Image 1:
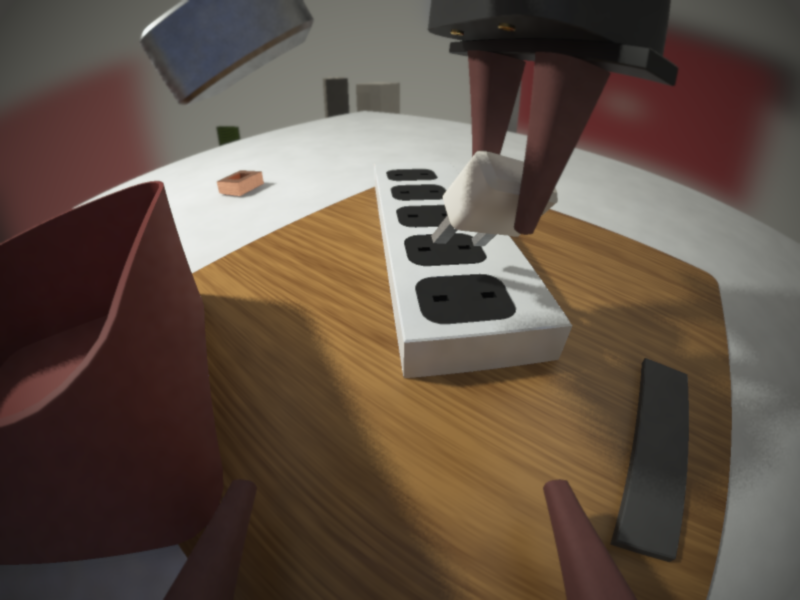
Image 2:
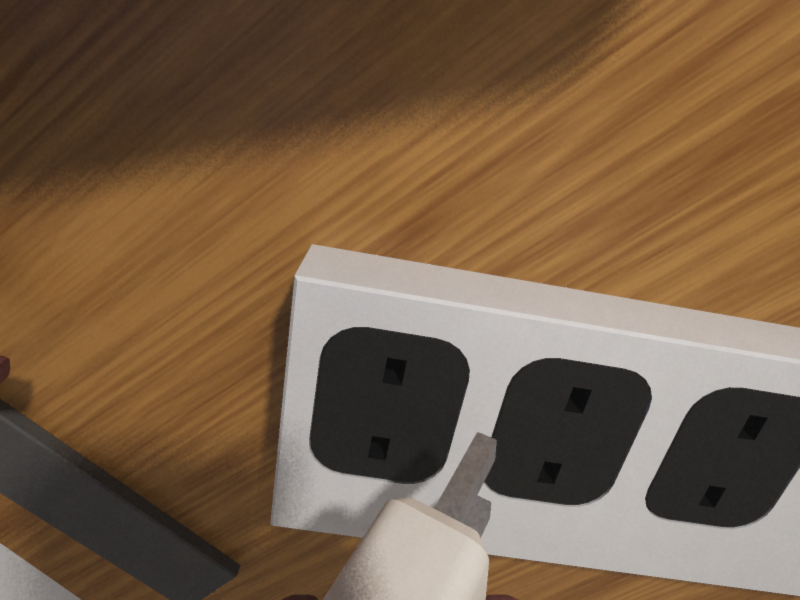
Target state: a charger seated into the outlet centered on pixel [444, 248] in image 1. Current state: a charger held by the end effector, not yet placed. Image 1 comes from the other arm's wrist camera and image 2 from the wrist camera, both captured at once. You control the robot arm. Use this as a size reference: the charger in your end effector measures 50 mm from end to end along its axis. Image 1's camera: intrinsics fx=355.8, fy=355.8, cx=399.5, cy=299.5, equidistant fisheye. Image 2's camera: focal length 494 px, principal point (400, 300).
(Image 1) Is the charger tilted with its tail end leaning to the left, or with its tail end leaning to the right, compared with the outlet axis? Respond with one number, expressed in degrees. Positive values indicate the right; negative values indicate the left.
26

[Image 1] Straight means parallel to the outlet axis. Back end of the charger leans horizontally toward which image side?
Right

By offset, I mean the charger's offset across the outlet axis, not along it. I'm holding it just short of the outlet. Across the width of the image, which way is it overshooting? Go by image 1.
To the right.

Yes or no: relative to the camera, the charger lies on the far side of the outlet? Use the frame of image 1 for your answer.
No

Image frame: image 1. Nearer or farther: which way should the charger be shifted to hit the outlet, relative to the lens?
Farther

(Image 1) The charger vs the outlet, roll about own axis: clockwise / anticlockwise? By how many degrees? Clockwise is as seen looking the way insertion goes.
10° anticlockwise

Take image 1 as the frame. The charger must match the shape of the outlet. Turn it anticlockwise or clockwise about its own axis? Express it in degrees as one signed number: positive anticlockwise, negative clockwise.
-10

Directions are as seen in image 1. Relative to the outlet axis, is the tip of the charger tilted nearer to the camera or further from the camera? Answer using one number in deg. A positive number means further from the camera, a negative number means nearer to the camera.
23
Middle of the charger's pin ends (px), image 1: (458, 241)
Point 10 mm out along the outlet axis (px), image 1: (445, 231)
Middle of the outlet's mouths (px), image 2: (563, 438)
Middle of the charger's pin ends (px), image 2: (485, 476)
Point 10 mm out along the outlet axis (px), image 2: (576, 468)
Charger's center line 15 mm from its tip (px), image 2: (453, 539)
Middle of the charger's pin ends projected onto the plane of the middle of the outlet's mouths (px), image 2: (475, 428)
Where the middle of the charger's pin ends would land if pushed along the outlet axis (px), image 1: (455, 269)
